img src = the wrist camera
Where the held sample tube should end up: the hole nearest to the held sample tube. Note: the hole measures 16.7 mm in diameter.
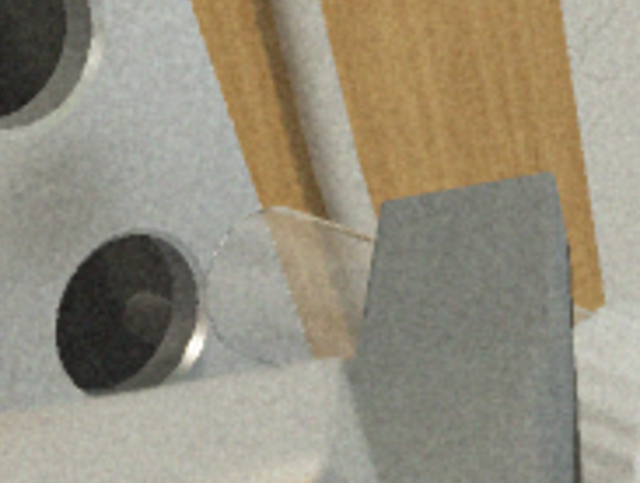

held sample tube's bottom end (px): (261,280)
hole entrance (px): (134,321)
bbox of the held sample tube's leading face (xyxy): [205, 212, 314, 348]
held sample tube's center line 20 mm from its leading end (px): (415,339)
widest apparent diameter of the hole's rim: 173 px
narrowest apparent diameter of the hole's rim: 136 px
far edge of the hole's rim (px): (195,344)
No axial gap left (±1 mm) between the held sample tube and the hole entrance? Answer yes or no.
no
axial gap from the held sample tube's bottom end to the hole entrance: 15.6 mm
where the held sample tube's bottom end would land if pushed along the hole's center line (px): (156,241)
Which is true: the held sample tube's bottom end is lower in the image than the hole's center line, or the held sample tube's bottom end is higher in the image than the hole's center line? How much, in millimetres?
higher, 7.9 mm
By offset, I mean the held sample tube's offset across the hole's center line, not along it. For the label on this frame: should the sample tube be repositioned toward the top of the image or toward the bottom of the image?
Bottom
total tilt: 1 degree
